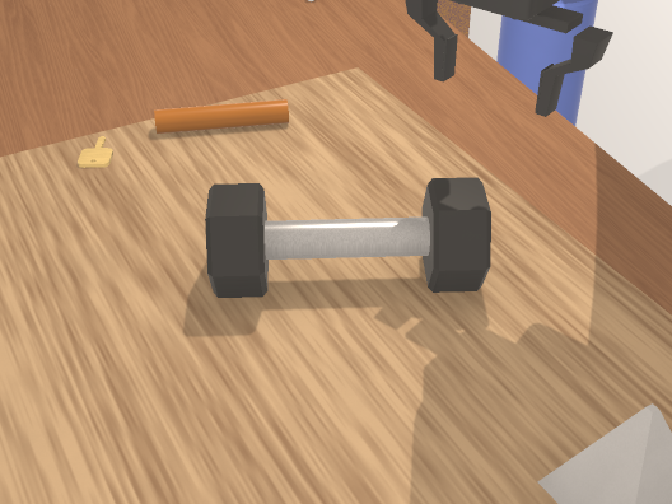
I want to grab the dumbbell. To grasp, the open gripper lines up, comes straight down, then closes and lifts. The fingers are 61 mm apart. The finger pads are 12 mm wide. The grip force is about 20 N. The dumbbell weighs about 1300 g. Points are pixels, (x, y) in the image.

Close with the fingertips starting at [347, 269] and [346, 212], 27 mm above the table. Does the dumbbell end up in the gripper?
Yes
